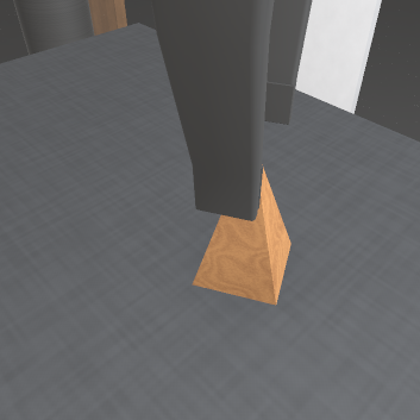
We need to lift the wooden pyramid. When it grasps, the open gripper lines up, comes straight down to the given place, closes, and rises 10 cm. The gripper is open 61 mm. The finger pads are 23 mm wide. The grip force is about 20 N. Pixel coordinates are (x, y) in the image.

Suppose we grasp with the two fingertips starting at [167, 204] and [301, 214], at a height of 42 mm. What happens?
It's held firmly, and lifts cleanly.
